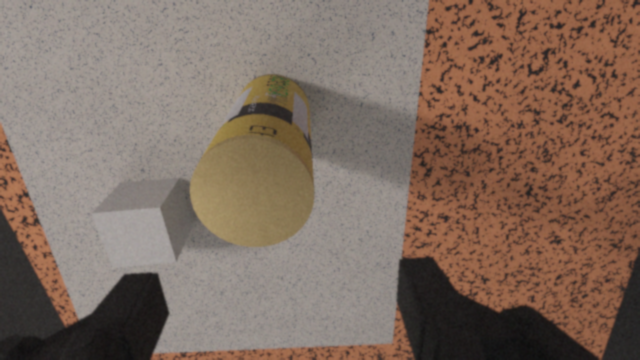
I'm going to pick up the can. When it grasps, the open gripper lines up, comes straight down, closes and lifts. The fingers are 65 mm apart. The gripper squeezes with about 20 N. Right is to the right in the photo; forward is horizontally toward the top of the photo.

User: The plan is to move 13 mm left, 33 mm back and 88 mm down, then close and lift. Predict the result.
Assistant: It slips out as the fingers close.

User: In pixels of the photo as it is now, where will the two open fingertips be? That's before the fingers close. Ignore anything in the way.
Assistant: (205, 222) and (329, 216)

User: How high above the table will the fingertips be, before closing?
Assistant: 107 mm

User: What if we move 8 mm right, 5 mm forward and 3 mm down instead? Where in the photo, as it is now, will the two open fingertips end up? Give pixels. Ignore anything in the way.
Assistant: (194, 270) and (425, 257)

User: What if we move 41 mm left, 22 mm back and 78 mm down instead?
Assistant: (139, 215) and (274, 208)

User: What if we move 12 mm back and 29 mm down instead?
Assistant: (196, 262) and (376, 252)

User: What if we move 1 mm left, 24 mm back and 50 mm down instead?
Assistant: (211, 251) and (363, 243)
